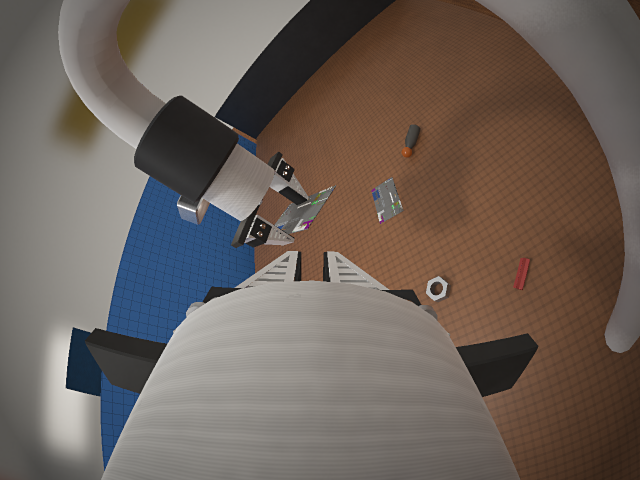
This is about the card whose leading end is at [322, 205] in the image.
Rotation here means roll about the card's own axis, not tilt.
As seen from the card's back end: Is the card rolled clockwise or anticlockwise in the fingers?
Anticlockwise
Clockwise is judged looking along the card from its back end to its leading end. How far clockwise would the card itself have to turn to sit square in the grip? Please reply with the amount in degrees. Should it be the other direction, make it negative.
12.5
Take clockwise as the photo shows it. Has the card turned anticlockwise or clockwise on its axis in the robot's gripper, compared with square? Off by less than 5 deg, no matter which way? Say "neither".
Clockwise
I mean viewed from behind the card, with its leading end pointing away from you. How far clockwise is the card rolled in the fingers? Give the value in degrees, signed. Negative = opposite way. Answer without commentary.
-12.5
